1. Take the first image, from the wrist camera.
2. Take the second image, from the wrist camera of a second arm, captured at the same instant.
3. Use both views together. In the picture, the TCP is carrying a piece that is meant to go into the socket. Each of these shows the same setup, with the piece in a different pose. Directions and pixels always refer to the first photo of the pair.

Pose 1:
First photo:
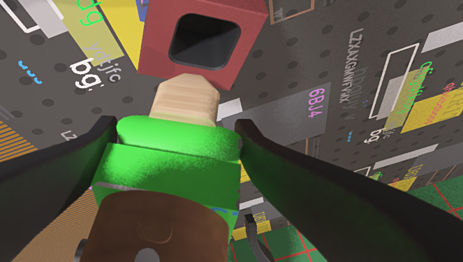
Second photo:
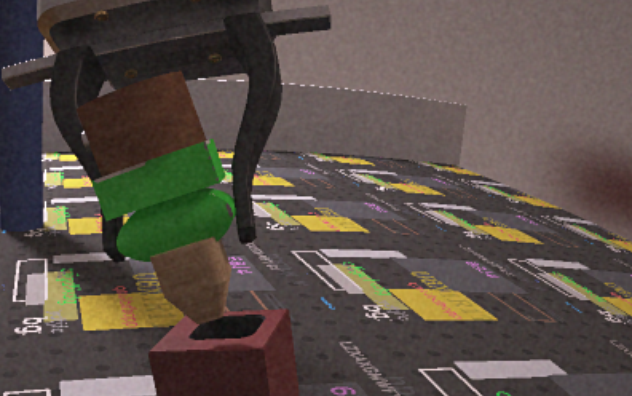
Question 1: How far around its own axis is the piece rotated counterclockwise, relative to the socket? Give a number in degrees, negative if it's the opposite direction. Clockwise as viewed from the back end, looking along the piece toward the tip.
13
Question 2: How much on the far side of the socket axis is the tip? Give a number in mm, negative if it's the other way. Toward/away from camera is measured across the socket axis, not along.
12.4
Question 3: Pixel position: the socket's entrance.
(203,44)

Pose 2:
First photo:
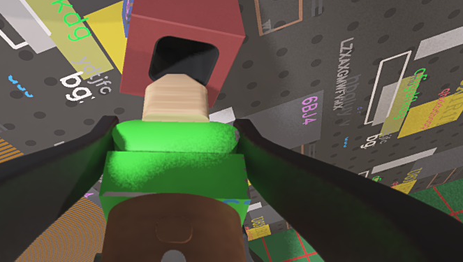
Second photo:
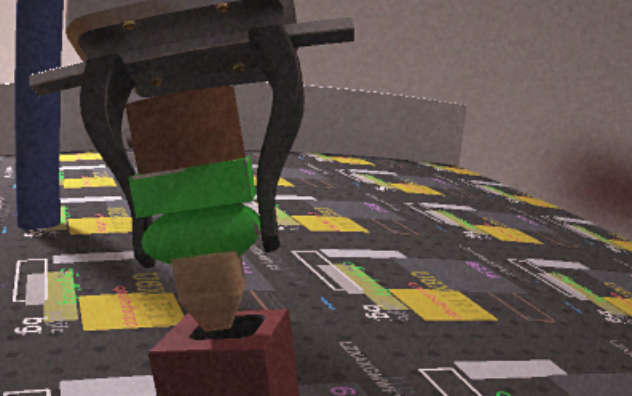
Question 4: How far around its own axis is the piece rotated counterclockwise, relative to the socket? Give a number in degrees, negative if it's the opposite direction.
12
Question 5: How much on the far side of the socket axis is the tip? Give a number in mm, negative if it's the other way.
7.0
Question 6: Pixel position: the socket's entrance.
(182,64)

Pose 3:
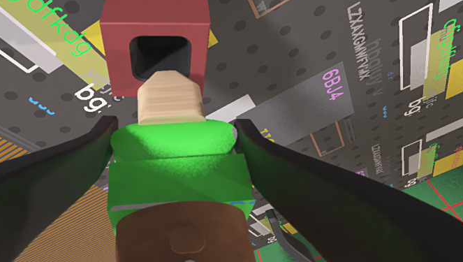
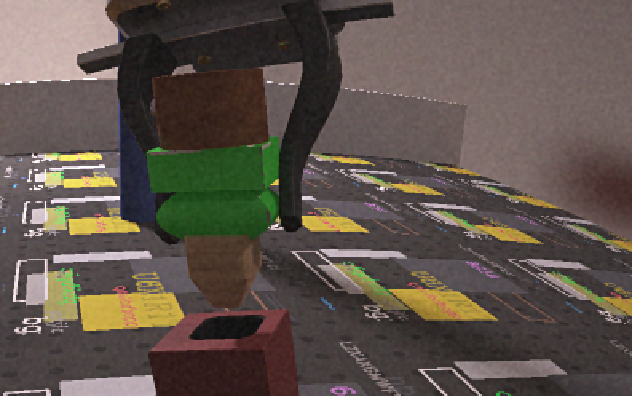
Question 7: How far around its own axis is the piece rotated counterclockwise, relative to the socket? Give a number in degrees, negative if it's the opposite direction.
0
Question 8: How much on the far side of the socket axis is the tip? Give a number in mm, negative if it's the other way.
1.8
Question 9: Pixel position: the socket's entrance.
(160,60)

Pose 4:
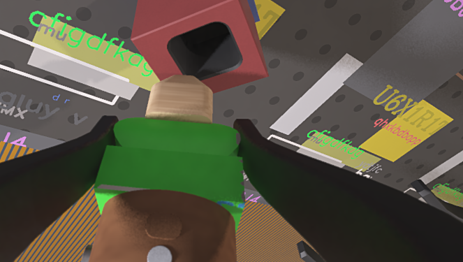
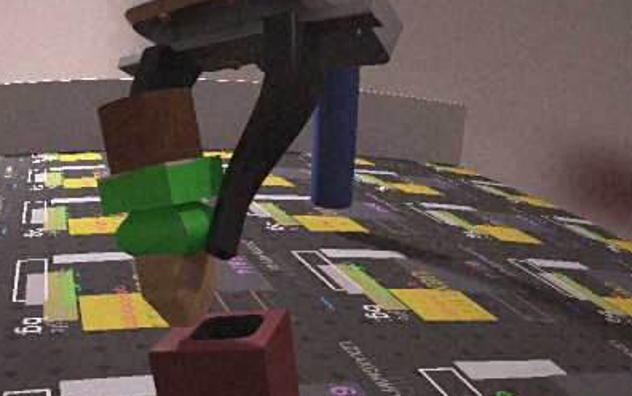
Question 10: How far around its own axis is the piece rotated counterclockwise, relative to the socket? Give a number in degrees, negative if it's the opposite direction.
-27
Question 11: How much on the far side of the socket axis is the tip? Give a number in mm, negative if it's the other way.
11.3
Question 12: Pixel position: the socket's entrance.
(205,53)
